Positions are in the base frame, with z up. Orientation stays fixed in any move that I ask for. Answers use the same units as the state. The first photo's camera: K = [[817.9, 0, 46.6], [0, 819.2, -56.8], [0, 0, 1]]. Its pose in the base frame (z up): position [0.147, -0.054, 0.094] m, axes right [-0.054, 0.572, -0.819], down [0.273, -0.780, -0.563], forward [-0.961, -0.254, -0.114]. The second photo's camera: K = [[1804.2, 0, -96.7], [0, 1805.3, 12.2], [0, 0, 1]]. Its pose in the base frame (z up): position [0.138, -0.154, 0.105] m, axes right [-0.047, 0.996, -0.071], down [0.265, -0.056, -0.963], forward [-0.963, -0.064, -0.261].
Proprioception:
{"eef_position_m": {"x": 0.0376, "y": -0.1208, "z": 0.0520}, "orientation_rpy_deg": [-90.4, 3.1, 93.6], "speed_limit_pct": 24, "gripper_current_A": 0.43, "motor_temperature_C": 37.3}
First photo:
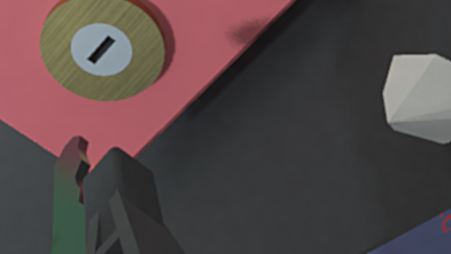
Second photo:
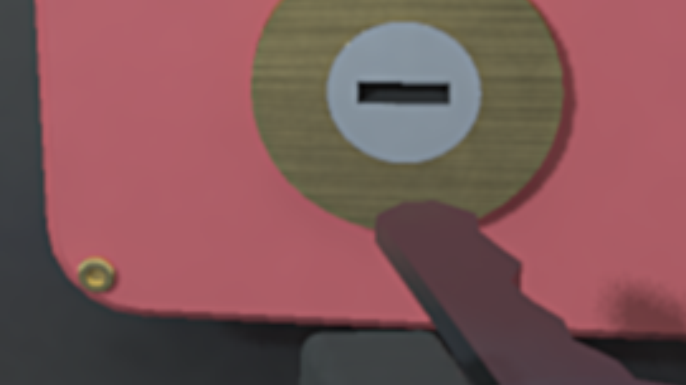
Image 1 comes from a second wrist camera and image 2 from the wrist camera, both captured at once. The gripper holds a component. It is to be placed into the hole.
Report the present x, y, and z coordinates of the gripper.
{"x": 0.0376, "y": -0.1208, "z": 0.0520}
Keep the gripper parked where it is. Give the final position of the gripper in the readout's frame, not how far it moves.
{"x": 0.0376, "y": -0.1208, "z": 0.0520}
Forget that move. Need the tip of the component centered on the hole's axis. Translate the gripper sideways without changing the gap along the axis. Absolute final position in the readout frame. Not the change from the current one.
{"x": 0.0373, "y": -0.1220, "z": 0.0496}
